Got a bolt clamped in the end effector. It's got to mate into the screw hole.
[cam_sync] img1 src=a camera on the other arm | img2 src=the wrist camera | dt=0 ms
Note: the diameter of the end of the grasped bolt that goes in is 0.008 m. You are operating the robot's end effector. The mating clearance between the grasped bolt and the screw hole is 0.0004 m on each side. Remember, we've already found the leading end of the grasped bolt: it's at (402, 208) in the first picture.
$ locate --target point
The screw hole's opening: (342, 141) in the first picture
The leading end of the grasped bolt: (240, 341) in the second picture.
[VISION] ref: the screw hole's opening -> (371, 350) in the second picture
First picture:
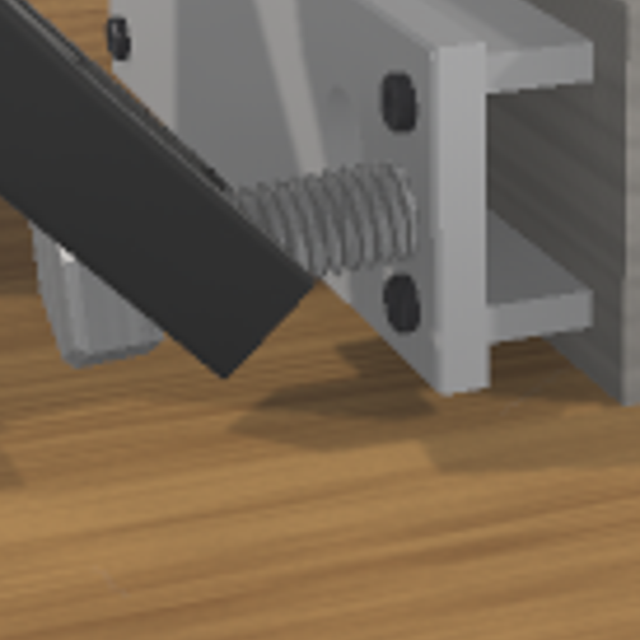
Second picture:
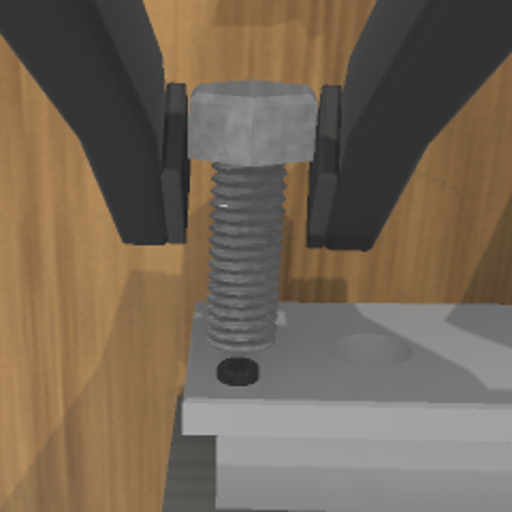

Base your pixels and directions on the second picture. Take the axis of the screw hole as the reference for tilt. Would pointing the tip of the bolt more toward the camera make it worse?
Yes
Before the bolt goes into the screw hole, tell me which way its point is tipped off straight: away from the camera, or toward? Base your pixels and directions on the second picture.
Toward
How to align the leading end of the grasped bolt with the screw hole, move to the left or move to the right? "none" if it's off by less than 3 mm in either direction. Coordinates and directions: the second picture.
Right
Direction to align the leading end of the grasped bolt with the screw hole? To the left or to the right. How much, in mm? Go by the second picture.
Right, 14.2 mm
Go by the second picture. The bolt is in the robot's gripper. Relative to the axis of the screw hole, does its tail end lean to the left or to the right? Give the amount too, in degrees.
Right, 0.9 degrees
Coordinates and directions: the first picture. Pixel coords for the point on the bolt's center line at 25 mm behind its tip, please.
(71, 275)
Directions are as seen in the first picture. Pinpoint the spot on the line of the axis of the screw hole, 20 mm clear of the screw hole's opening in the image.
(93, 173)
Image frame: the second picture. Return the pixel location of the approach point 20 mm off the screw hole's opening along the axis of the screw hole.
(389, 164)
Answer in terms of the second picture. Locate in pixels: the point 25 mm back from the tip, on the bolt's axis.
(252, 103)
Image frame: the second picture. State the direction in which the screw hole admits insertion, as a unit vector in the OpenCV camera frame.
[0.03, 0.84, 0.54]
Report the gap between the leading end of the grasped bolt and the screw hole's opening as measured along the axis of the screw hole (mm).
0.4 mm
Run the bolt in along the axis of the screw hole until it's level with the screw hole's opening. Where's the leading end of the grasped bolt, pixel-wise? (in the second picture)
(240, 344)
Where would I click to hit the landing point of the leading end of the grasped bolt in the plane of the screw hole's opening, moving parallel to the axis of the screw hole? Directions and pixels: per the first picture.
(407, 207)
